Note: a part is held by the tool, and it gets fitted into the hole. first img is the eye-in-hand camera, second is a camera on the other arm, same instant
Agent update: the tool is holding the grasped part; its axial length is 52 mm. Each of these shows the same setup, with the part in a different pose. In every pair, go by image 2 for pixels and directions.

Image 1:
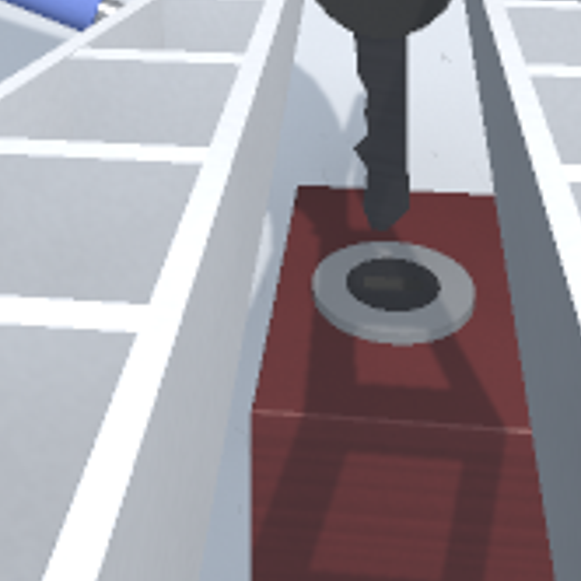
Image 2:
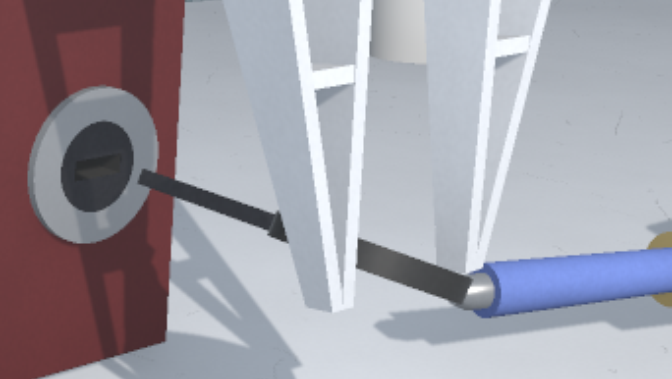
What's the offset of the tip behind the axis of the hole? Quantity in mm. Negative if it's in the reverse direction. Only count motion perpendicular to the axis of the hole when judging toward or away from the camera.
1.7

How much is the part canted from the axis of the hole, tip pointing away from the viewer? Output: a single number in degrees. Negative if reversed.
-2

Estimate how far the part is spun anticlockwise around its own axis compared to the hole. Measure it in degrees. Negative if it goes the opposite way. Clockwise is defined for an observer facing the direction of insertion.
-23

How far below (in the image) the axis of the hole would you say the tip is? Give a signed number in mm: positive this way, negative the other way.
-0.8

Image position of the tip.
[145, 177]

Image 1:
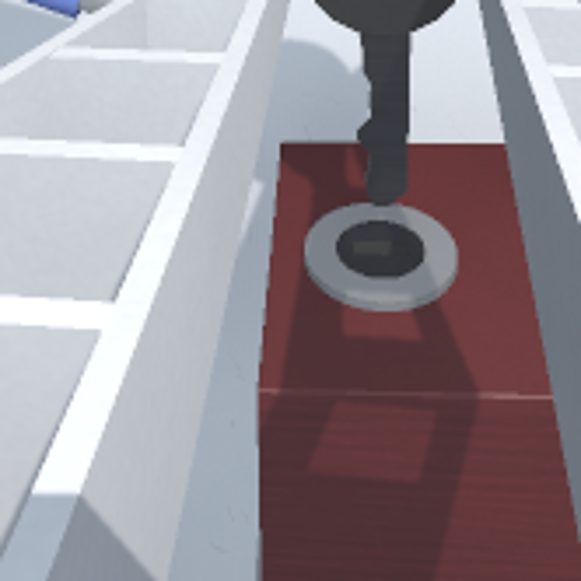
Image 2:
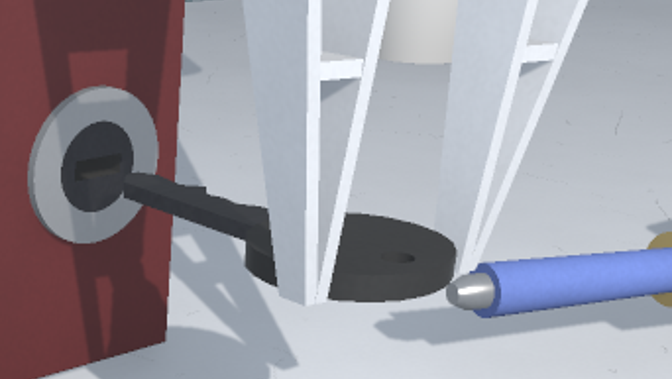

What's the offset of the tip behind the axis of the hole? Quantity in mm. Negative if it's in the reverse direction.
0.1

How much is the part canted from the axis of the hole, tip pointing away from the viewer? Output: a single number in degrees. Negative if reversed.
0

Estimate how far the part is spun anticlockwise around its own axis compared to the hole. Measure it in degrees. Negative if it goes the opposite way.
0

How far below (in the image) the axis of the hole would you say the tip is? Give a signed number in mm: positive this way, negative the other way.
0.3

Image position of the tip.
[131, 180]
